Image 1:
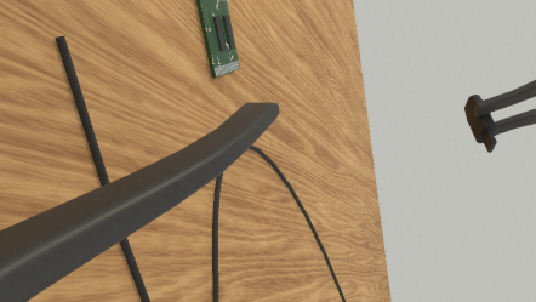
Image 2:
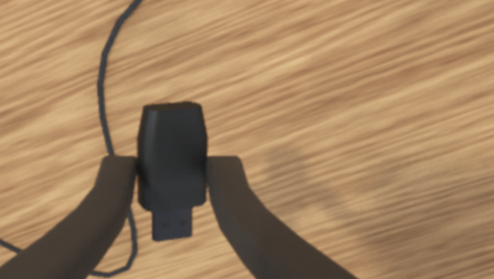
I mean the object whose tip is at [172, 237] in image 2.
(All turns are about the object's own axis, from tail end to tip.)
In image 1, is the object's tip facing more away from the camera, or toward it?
Toward

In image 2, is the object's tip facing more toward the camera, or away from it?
Away

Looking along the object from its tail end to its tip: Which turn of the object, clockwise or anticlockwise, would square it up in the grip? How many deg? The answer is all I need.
21 deg clockwise

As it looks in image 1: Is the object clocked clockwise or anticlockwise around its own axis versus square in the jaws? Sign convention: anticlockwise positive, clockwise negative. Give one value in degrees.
-21
